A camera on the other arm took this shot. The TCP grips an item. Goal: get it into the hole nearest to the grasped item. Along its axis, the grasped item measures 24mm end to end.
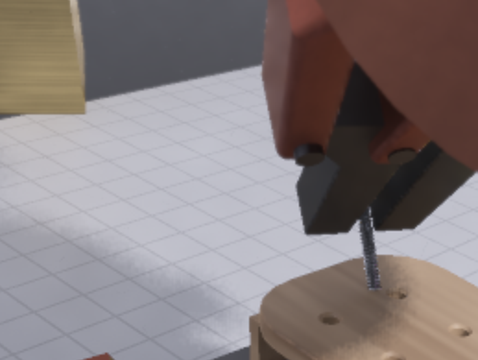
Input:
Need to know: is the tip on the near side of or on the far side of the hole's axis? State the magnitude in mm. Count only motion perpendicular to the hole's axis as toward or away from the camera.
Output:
0.5 mm to the near side

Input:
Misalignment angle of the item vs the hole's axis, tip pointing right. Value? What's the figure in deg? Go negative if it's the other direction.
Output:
13

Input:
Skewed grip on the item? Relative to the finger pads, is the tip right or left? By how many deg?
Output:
7 degrees right

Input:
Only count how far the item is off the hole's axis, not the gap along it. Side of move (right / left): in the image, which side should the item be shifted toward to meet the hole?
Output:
Right

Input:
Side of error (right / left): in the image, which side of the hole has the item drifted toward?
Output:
Left

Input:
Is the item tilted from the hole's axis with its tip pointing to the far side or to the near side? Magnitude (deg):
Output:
16 degrees to the near side

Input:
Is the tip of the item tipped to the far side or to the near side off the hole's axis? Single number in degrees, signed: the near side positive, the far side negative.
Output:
16

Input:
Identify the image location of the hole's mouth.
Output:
(397, 293)

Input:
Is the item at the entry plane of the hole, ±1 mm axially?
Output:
Yes

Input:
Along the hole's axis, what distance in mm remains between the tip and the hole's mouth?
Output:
0.6 mm

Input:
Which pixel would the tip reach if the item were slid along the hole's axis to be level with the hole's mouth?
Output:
(374, 292)
